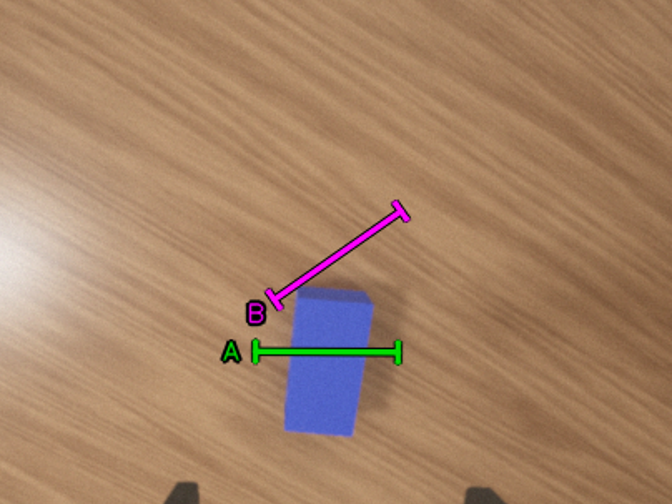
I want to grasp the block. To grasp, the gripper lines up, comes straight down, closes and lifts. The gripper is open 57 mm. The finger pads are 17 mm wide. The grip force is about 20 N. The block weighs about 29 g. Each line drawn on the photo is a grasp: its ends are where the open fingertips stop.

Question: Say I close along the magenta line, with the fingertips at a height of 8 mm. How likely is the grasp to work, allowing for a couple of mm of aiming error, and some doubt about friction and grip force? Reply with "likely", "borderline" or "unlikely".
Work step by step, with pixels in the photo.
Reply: Open fingertips: (274, 299) and (400, 211)
Way in: clear.
The fingers overlap it by 13 mm from their tips.
They only catch its edge, so the first finger pushes it aside.
Answer: unlikely
